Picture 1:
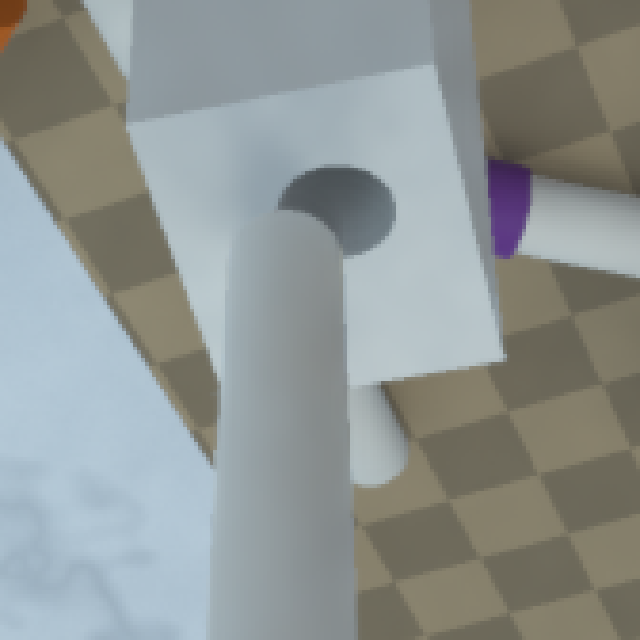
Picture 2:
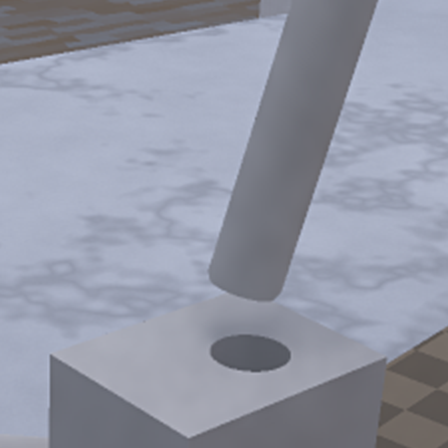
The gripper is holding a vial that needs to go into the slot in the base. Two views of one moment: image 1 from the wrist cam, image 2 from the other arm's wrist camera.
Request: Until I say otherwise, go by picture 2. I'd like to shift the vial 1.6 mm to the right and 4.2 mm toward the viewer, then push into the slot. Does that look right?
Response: Not yet. Swing the vial's tail end 13° to the left and 9° toward the viewer, pivoting on its tip. Then make that move, and push it straight in.
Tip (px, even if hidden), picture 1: [285, 258]
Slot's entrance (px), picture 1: [336, 212]
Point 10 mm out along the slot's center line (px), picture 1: [338, 291]
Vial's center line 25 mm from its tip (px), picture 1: [283, 403]
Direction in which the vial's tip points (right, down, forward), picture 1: [-0.01, -0.54, 0.84]
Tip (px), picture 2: [242, 288]
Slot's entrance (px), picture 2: [250, 352]
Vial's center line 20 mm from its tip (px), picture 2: [291, 135]
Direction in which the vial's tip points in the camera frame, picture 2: [-0.26, 0.89, 0.36]
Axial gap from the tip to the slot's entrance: 6.9 mm
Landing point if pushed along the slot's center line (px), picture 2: [238, 337]
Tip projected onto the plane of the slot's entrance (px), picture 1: [285, 205]
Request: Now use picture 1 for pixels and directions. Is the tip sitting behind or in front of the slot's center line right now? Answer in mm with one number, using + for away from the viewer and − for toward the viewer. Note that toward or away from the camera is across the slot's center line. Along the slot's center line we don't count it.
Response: -0.9
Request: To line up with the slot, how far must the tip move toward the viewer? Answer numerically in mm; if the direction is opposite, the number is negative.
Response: -0.9
